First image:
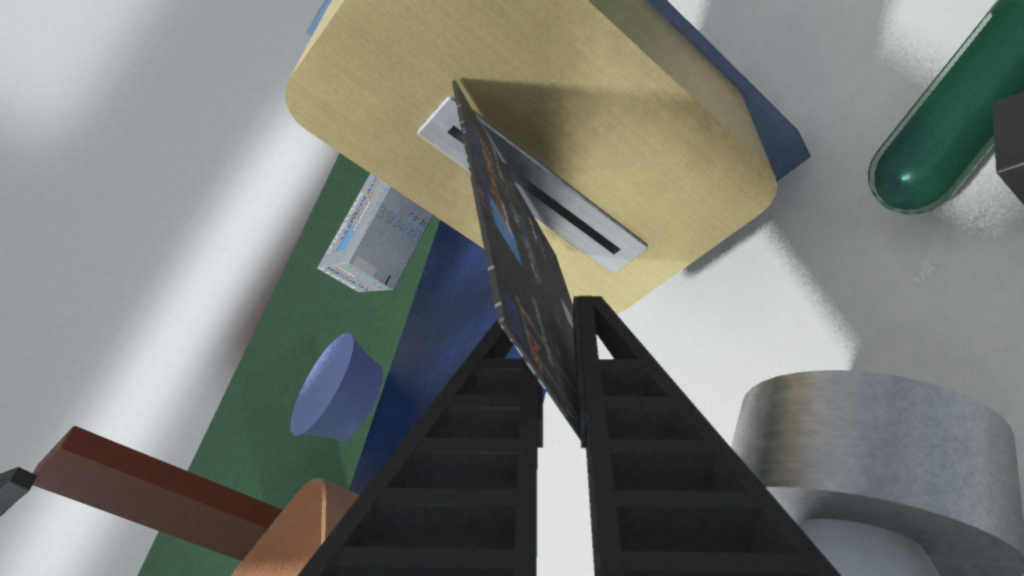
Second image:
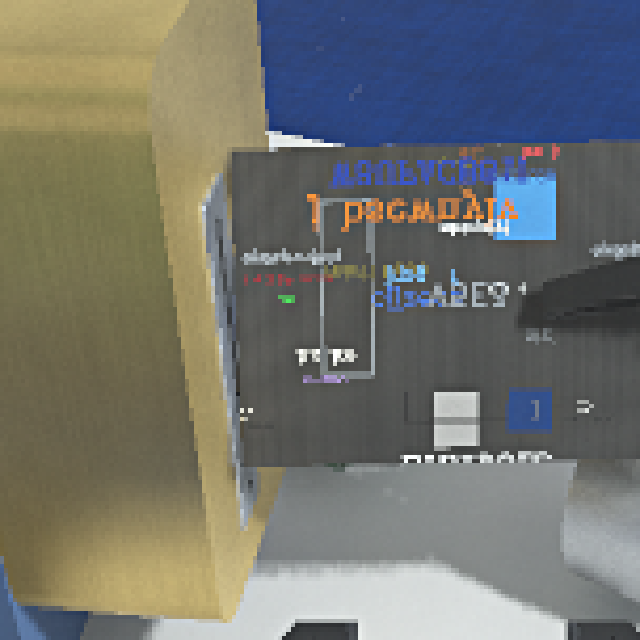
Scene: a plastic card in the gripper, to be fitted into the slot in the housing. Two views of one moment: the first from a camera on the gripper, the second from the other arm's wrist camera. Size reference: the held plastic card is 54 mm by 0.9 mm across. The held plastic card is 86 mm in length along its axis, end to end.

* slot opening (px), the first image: (539, 194)
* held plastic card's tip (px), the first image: (508, 175)
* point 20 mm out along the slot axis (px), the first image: (539, 246)
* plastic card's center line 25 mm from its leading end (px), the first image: (523, 228)
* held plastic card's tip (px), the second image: (235, 313)
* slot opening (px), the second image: (234, 361)
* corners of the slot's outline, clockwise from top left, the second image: (219, 213), (251, 483), (248, 492), (215, 221)
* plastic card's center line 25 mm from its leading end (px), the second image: (381, 310)
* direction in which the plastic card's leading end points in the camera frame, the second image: [-1.00, 0.03, -0.02]
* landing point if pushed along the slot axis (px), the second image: (228, 313)
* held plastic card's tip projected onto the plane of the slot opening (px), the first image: (508, 172)
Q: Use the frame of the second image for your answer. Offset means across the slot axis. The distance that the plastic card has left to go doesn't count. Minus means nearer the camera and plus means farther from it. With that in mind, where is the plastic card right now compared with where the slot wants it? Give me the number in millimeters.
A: -5.6 mm
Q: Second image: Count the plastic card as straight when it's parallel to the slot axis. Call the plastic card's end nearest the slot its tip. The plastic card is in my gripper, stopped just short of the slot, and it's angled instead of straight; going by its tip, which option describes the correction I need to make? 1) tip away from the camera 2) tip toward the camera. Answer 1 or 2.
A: 1
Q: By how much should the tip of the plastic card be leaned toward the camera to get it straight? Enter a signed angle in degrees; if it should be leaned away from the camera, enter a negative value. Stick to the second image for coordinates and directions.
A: -11°
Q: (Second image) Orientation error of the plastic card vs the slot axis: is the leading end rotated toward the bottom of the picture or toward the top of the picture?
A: down
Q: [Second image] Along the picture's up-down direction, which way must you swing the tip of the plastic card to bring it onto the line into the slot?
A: Upward
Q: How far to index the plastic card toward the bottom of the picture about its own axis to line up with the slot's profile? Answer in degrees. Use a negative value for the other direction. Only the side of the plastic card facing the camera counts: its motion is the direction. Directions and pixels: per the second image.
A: 23
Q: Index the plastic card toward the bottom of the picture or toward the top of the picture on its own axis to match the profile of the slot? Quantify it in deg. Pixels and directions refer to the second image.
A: 23 deg down
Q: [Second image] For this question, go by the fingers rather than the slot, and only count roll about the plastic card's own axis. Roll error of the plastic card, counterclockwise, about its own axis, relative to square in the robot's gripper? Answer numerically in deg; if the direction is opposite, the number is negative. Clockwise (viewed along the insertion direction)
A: 25
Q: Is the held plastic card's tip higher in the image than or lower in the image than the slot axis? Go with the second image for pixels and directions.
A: higher
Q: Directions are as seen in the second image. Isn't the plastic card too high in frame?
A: Yes
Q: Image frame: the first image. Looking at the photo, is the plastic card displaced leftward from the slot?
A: Yes
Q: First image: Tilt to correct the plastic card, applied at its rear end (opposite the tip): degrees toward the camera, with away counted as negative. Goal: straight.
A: -7°
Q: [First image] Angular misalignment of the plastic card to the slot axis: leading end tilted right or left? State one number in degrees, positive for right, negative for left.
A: -9
